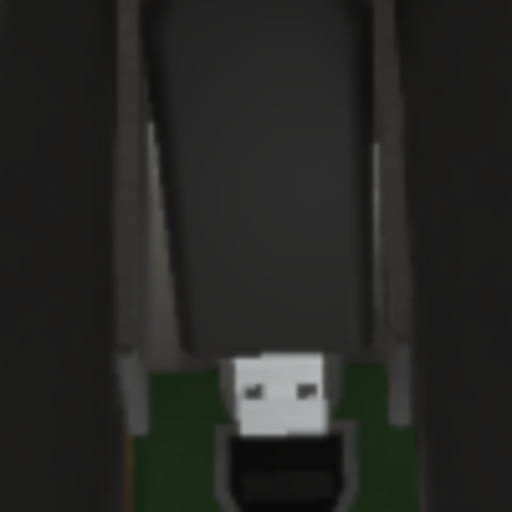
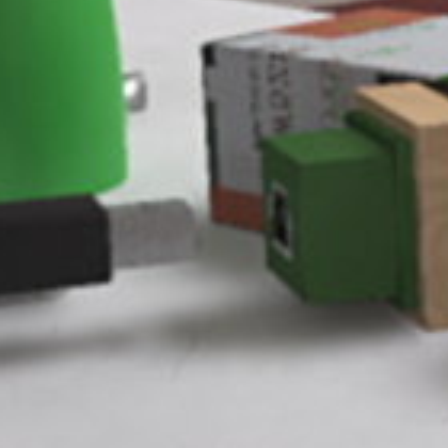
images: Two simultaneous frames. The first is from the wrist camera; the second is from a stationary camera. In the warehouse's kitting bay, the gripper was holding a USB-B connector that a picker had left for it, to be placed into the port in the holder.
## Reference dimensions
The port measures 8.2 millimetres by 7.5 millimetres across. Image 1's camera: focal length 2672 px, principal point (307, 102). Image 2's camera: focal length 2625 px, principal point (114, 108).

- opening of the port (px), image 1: (286, 479)
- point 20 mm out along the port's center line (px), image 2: (136, 234)
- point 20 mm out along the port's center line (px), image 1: (277, 329)
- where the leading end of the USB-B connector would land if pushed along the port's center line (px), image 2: (280, 218)
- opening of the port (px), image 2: (280, 218)
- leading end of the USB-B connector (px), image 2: (189, 228)
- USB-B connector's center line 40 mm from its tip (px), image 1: (258, 14)
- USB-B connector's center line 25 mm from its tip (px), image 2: (7, 248)
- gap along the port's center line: 12.7 mm
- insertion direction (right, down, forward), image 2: [0.98, -0.10, 0.19]
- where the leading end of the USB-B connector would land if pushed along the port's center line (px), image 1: (287, 480)
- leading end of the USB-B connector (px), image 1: (281, 388)
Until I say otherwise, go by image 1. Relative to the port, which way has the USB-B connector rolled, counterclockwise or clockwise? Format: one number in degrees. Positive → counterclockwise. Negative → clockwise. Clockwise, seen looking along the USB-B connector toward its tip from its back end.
0
